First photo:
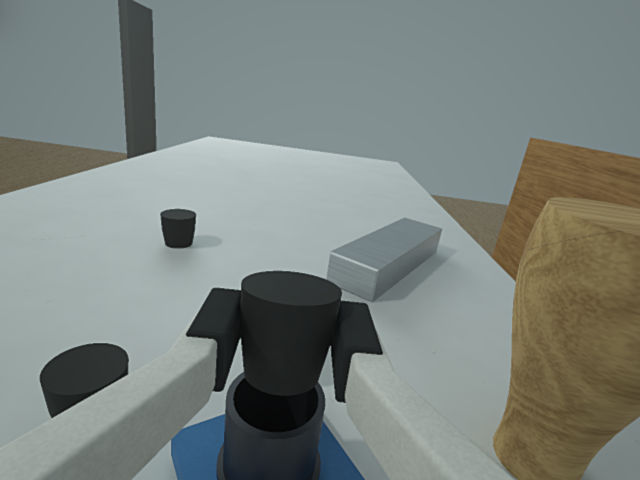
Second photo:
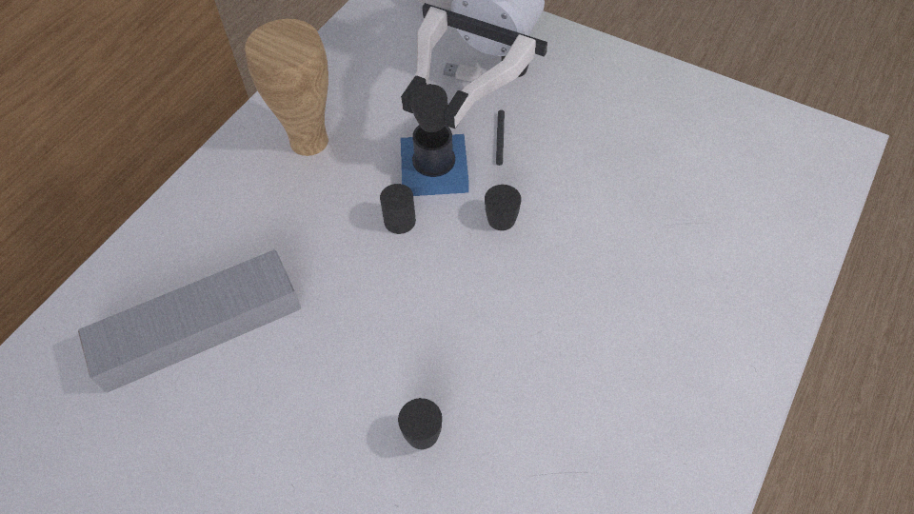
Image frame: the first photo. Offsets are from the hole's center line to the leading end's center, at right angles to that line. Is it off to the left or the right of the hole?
right
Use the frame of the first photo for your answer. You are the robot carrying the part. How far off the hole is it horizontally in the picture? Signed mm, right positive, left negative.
+0.8 mm
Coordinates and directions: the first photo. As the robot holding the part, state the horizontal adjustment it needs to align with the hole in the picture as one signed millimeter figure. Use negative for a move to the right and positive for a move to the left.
+0.8 mm
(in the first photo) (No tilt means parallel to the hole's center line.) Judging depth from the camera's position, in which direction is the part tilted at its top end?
Away from the camera's position
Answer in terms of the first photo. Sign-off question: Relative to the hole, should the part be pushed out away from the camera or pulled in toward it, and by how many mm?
Out away from the camera, 3.8 mm
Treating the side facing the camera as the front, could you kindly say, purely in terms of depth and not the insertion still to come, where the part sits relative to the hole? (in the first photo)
In front of it
